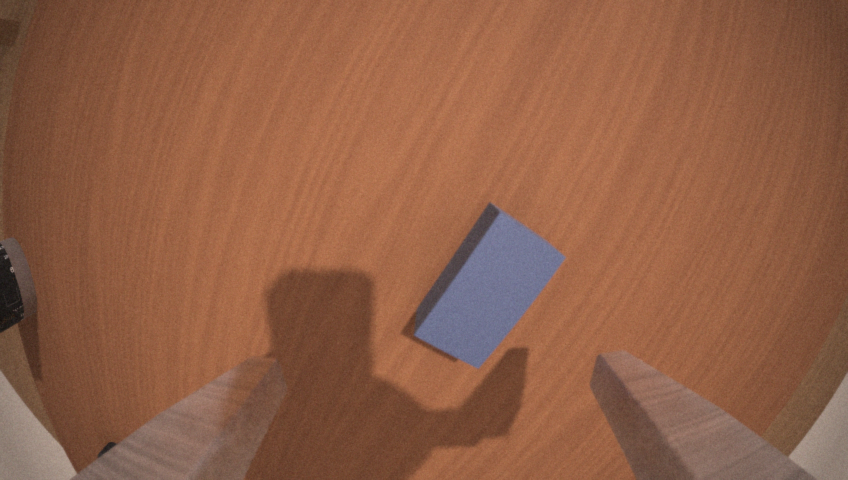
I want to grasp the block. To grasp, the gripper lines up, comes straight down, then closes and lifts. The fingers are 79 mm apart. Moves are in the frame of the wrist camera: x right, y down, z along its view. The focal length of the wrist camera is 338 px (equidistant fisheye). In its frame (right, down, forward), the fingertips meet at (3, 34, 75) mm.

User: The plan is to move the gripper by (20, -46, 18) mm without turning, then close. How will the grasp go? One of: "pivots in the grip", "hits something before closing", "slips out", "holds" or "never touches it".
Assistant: slips out

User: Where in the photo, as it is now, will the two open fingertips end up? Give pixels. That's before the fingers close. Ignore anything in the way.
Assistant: (367, 198) and (624, 196)

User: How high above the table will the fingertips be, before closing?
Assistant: 9 mm
